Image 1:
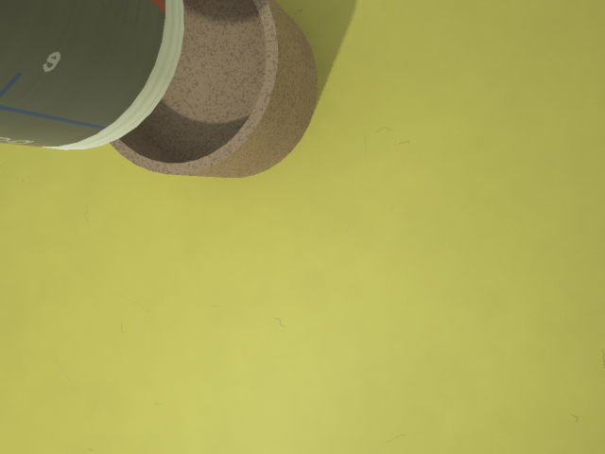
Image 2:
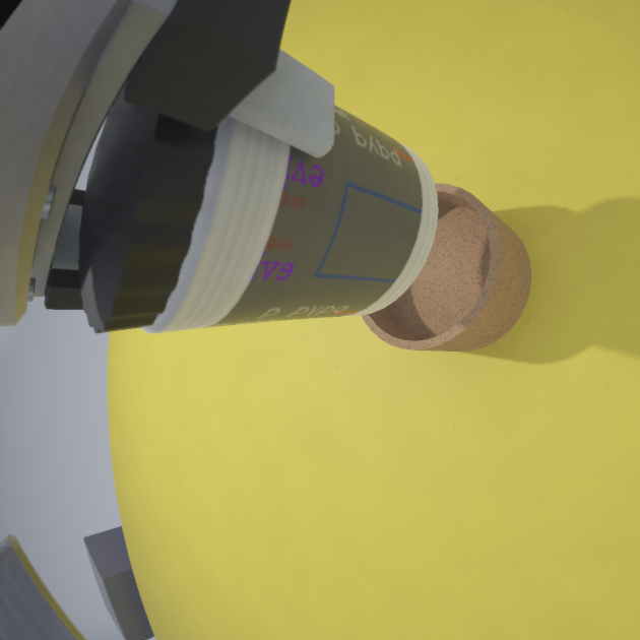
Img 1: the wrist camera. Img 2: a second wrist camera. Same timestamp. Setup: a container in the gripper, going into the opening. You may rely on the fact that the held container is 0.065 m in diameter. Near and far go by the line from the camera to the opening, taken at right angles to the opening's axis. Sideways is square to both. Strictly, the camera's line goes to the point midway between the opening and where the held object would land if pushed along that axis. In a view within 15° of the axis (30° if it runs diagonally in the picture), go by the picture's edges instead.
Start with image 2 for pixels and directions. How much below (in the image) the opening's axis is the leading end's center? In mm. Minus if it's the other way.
-5.4
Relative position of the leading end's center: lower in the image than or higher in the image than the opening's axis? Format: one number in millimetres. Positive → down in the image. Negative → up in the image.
-5.4
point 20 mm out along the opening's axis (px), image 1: (135, 45)
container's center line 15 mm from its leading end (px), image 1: (32, 7)
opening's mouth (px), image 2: (417, 263)
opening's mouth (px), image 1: (173, 62)
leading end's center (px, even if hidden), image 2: (362, 226)
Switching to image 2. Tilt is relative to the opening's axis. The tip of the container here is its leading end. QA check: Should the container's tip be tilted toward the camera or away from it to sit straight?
The tip should be tilted 4° toward the camera.
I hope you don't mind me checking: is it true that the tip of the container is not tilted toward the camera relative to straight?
Yes
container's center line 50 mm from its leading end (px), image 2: (250, 202)
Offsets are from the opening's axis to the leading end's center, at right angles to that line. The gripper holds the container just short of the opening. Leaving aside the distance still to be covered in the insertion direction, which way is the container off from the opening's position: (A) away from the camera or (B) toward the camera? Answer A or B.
A
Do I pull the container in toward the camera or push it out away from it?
Pull it in toward the camera, 4.2 mm.
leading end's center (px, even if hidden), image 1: (74, 28)
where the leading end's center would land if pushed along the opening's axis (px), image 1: (156, 63)
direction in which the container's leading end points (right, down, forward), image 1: [0.19, -0.08, 0.98]
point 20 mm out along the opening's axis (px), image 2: (390, 253)
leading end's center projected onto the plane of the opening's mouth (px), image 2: (415, 249)
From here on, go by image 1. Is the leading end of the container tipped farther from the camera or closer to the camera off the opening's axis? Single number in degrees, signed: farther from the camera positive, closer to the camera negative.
6
